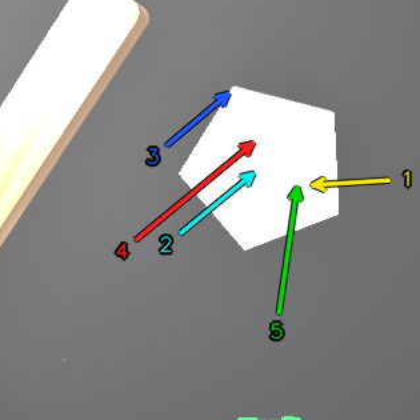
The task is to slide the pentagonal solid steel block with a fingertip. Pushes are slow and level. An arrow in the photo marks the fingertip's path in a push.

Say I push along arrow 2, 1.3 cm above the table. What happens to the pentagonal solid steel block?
It slides along with almost no turn.
